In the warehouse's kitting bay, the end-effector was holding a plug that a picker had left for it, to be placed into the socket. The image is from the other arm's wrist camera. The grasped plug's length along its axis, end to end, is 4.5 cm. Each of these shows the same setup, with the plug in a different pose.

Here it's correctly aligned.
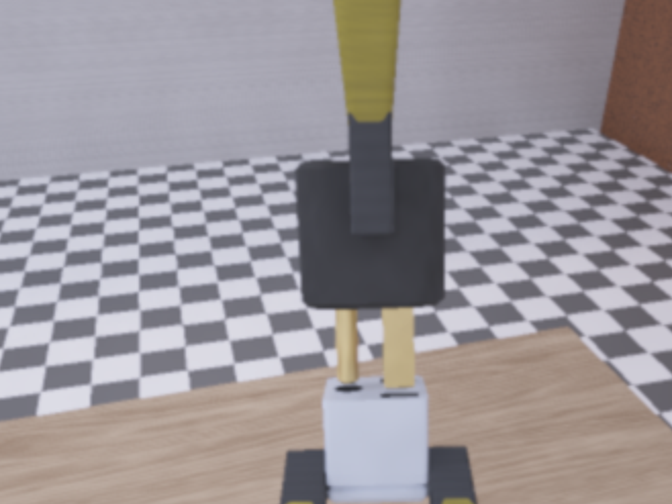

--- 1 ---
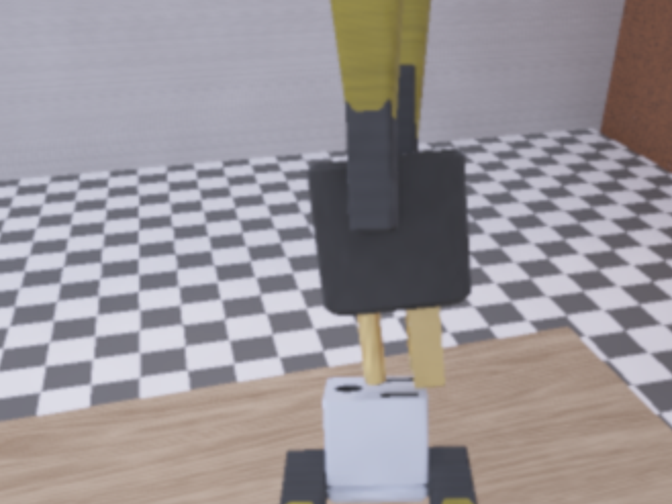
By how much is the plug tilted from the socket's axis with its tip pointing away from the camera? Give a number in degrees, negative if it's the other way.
+3
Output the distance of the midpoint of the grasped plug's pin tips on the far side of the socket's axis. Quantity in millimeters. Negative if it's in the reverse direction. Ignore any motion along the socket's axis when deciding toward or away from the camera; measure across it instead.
-4.2
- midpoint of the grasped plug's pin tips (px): (403, 380)
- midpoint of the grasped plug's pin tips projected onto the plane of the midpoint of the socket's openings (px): (403, 392)
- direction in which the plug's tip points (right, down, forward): [0.10, 0.93, 0.35]

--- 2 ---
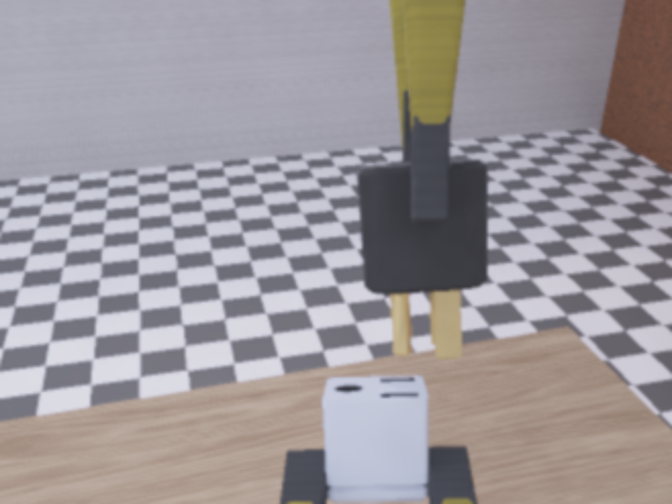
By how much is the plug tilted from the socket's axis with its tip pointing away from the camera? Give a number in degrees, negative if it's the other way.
+4
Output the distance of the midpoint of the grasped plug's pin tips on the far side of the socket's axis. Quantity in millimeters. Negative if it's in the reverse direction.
+25.4
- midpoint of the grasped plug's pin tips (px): (425, 352)
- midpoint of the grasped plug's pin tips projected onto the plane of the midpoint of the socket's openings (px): (425, 361)
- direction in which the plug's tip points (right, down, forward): [0.07, 0.93, 0.36]

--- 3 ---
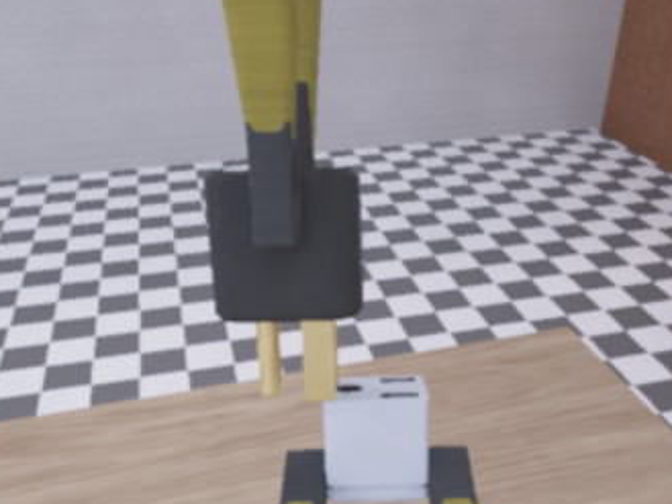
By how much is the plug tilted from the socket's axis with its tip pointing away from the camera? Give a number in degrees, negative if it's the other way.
0
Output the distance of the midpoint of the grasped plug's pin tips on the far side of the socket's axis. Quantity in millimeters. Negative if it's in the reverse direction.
-3.1
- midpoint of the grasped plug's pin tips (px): (299, 393)
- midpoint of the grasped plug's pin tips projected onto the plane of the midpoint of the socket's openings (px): (299, 394)
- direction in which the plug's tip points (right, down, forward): [0.03, 0.95, 0.30]

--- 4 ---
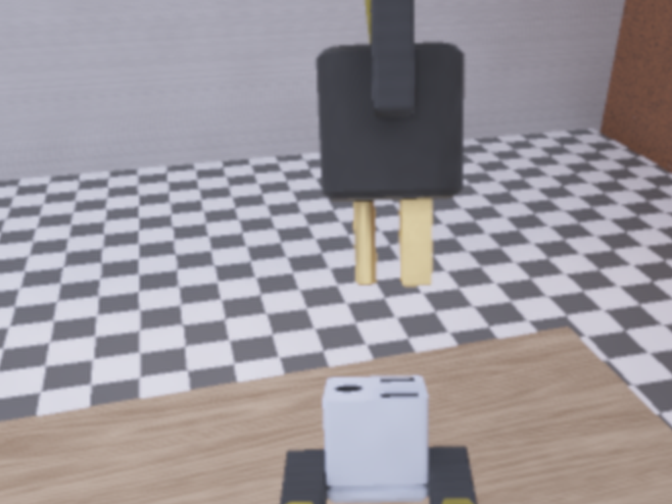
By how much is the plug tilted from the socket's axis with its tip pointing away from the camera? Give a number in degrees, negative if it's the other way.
-2
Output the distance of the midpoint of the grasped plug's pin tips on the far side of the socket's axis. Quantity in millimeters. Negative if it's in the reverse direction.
+8.2
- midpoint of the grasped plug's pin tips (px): (392, 283)
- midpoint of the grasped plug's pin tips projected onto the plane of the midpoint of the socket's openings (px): (394, 378)
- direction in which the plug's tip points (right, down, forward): [0.03, 0.96, 0.27]

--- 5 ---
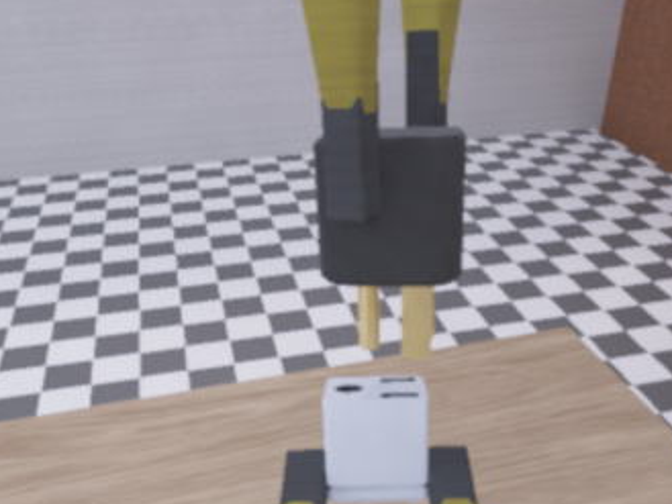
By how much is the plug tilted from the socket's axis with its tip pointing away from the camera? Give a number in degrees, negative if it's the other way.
+8
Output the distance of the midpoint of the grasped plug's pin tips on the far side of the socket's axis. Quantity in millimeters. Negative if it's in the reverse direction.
+6.0
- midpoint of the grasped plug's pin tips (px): (395, 347)
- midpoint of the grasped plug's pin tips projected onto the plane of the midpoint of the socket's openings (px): (396, 380)
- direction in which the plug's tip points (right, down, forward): [0.03, 0.90, 0.43]

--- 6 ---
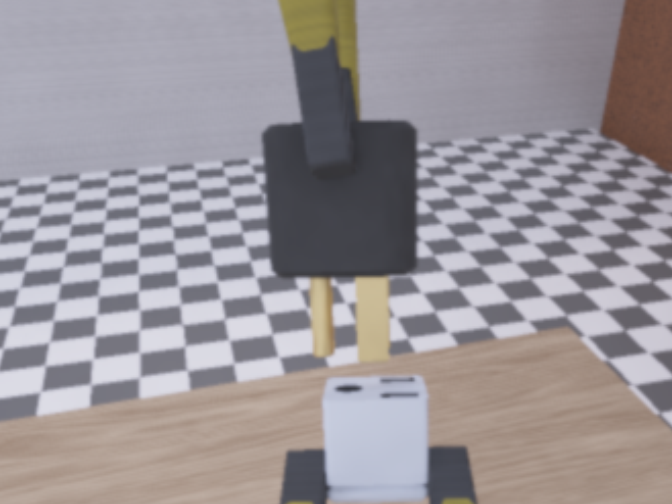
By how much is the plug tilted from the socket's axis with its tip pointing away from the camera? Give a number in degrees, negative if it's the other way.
0
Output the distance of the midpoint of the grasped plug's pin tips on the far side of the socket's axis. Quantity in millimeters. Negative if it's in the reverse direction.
-1.7
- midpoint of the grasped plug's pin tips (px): (351, 355)
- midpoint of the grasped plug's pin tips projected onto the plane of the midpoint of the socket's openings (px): (352, 390)
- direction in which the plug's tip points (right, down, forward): [0.03, 0.95, 0.30]

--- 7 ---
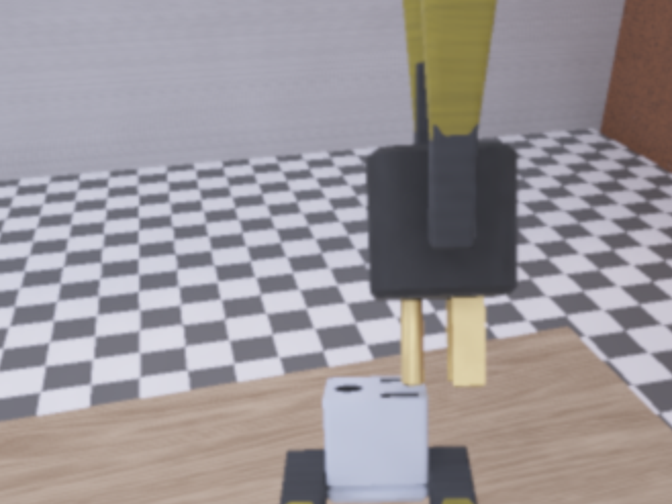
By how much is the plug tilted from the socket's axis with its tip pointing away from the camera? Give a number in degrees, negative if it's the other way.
-10
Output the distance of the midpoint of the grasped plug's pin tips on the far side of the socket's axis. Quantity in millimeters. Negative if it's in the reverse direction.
-6.1
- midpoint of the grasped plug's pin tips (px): (441, 384)
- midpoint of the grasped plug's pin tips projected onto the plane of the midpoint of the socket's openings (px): (441, 394)
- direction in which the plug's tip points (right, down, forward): [0.03, 0.99, 0.13]
